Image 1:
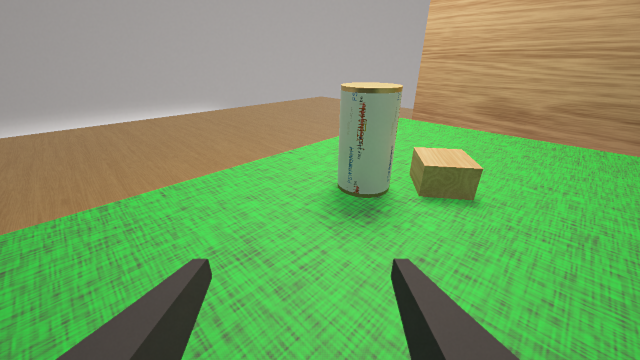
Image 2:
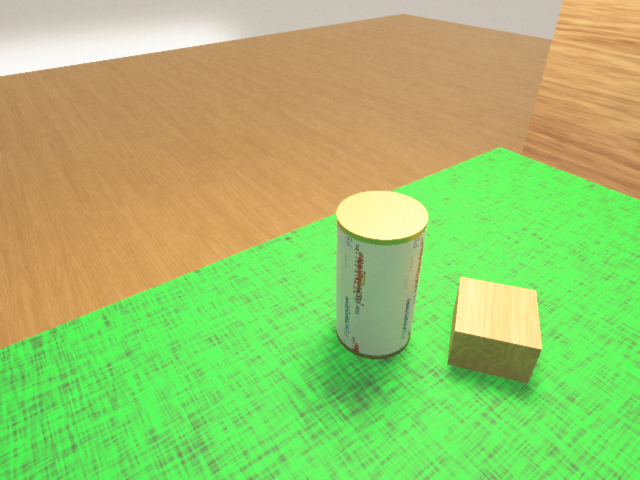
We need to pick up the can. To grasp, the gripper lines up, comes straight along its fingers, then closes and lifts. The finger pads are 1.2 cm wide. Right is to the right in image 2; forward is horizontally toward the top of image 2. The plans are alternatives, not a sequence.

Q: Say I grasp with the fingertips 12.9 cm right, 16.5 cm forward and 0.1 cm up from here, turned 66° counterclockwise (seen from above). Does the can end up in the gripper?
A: No.

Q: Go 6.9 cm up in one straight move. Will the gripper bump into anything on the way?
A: No

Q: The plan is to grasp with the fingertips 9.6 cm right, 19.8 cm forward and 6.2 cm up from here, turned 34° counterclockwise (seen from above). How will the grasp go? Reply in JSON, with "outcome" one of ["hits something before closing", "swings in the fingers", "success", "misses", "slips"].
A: {"outcome": "success"}

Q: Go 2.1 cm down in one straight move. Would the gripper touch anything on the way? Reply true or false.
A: false

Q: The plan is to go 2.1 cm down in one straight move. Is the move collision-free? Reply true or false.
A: true
